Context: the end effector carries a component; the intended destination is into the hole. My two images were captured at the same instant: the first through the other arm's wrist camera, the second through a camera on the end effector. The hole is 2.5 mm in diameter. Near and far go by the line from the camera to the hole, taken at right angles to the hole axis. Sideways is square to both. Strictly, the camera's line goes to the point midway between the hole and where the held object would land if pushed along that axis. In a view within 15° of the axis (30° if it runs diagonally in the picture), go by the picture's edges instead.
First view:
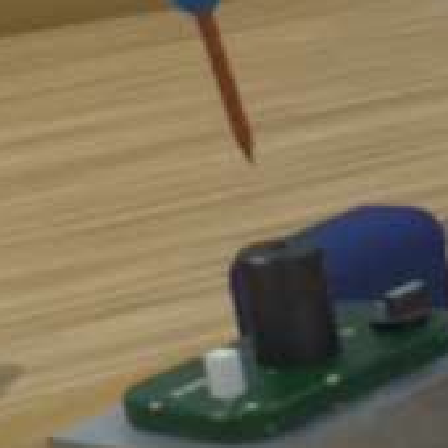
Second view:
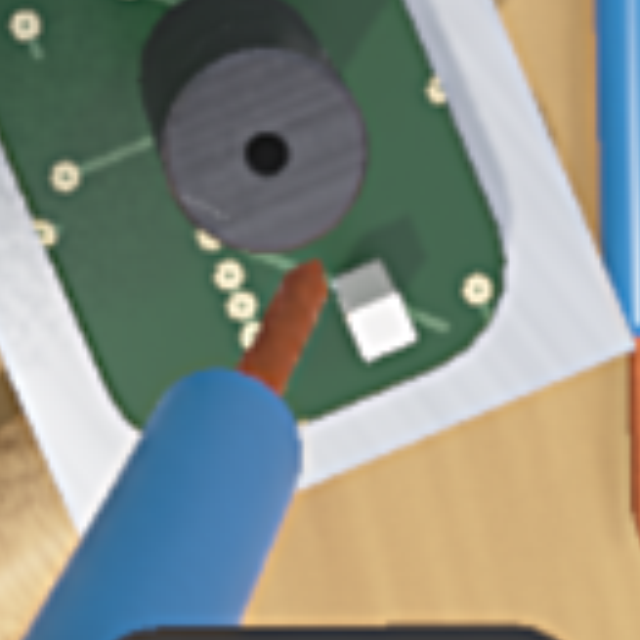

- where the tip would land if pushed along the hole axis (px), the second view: (282, 187)
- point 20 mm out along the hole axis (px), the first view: (248, 82)
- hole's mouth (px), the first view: (278, 246)
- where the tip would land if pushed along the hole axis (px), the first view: (268, 251)
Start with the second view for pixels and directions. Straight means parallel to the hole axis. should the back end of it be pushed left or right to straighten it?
right
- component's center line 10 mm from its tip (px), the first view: (226, 83)
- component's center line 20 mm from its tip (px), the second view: (227, 443)
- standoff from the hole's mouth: 1.06 cm
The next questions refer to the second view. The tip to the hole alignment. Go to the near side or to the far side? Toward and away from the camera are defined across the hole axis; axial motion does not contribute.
near side
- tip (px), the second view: (317, 262)
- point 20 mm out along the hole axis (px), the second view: (334, 301)
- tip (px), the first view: (252, 165)
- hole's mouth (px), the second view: (266, 154)
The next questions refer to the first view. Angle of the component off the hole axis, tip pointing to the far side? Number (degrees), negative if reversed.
-18
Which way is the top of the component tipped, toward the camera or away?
away
